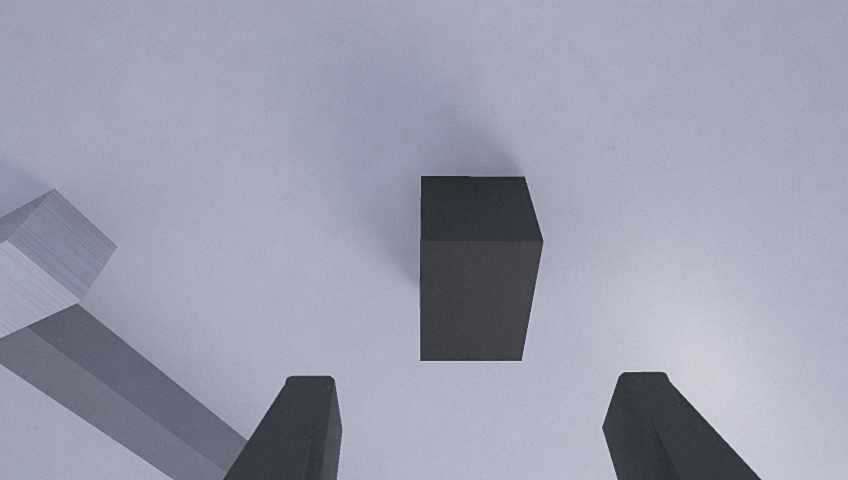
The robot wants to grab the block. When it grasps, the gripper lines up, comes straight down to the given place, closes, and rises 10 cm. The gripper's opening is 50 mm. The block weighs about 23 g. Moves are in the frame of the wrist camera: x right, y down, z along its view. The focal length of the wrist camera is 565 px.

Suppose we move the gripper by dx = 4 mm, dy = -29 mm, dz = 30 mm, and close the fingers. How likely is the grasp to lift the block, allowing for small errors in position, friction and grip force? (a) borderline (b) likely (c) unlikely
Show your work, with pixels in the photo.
Open fingertips: (376, 245) and (587, 243)
Their height above the table: 14 mm
Way in: clear.
The fingers overlap it by 12 mm from their tips.
Width at the pads: 25 mm
Once gripped, the pads press on it head-on.
Weight: about 23 g
Center of mass: (472, 269), 9 mm horizontally from the middle of where it's gripped
The pads can hold that.
Answer: b

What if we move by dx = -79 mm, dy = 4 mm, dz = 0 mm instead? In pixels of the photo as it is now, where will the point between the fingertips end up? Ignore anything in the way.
(47, 426)

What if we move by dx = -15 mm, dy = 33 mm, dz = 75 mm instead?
(406, 439)

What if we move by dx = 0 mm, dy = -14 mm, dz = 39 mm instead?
(460, 303)
